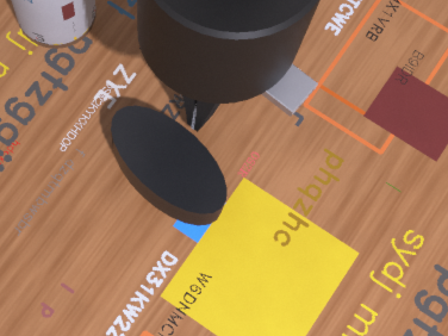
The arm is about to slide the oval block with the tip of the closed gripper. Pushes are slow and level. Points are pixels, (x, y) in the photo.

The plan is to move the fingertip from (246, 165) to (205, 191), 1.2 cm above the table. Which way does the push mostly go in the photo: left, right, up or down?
left

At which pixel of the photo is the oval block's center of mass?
(167, 166)

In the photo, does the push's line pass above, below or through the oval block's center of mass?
Below it

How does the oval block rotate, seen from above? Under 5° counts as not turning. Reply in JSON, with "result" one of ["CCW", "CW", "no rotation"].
{"result": "CW"}
